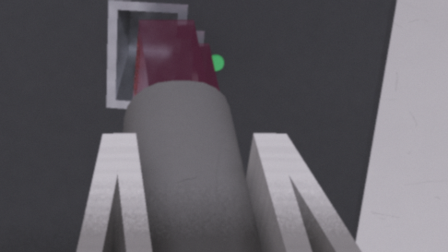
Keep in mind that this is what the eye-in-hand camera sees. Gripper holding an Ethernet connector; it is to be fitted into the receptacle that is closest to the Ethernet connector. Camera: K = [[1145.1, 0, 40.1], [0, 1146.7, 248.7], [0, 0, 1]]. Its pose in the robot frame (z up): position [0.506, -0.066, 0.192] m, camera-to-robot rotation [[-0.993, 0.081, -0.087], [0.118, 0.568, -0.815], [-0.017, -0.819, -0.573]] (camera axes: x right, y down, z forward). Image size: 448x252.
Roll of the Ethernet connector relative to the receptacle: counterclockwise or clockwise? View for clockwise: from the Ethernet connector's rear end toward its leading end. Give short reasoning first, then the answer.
Across its leading end, its midline runs from (126, 59) to (197, 59)
Matched to the receptacle, that would run from (126, 60) to (197, 58)
So it's rolled about 2° clockwise
Answer: Clockwise

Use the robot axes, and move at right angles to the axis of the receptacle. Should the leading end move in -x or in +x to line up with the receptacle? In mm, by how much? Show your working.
Move right ≈ -2.0 mm, along [-0.94, 0.29, -0.17]
Move away from the camera ≈ 0.9 mm, along [0.16, -0.05, -0.99]
x: -2.0 × -0.94 + 0.9 × 0.16 = 2.0 mm
Answer: +x, 2.0 mm

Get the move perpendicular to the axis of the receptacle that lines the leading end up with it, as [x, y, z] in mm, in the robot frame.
[2.1, -0.6, -0.6]

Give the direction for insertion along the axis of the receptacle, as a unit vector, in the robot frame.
[-0.29, -0.96, 0.00]

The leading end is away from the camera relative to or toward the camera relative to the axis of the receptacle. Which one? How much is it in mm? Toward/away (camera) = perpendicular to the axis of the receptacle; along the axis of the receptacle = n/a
Toward, 0.9 mm

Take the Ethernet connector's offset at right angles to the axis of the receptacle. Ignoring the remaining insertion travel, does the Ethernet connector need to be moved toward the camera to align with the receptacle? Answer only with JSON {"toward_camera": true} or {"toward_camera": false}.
{"toward_camera": false}

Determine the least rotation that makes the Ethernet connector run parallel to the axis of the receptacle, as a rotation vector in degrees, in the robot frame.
[8, -2, -11]

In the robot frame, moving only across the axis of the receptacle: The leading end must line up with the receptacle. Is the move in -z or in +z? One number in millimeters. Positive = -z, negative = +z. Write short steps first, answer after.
Move right ≈ -2.0 mm, along [-0.94, 0.29, -0.17]
Move away from the camera ≈ 0.9 mm, along [0.16, -0.05, -0.99]
z: -2.0 × -0.17 + 0.9 × -0.99 = -0.6 mm
Answer: 0.6

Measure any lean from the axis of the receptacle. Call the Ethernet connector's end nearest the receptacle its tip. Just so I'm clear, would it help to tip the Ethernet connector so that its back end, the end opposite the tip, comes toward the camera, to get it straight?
Yes

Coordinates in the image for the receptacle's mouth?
(145, 57)

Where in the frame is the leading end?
(162, 59)

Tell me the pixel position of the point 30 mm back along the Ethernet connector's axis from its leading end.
(188, 220)

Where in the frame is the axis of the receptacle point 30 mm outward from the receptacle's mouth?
(115, 182)

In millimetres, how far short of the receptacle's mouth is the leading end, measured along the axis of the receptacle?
1.5 mm

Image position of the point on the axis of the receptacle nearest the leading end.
(144, 62)

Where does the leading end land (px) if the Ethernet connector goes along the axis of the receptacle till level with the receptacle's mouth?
(163, 54)
